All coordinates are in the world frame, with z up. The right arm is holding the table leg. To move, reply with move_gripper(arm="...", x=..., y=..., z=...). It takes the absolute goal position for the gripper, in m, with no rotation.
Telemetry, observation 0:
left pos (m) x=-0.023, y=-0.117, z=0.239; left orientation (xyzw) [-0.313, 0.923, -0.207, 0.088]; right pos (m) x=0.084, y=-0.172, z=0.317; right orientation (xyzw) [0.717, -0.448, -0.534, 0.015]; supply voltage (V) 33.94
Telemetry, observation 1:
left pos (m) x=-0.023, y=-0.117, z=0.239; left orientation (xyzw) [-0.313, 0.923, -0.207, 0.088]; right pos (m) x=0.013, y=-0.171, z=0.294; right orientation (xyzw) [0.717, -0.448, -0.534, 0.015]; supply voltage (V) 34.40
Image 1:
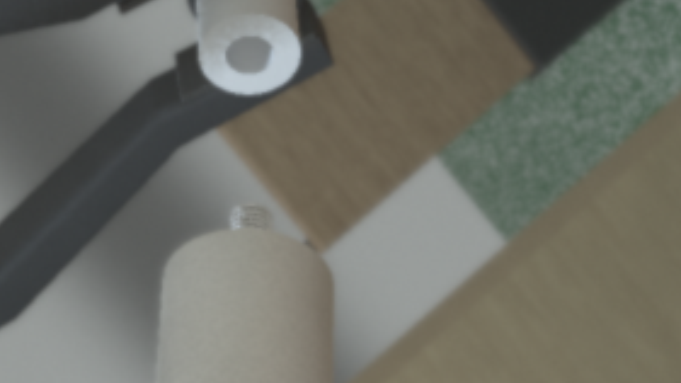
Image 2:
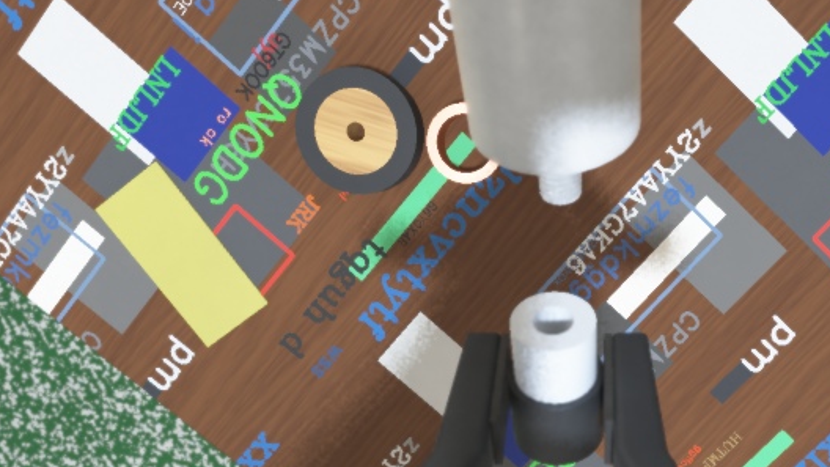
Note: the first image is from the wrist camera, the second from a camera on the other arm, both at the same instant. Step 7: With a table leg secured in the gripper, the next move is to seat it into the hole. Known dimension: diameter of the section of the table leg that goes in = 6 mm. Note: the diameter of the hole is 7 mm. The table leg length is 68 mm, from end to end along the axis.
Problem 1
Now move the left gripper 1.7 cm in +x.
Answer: move_gripper(arm="left", x=-0.006, y=-0.117, z=0.239)
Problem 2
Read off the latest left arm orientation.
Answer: [-0.313, 0.923, -0.207, 0.088]
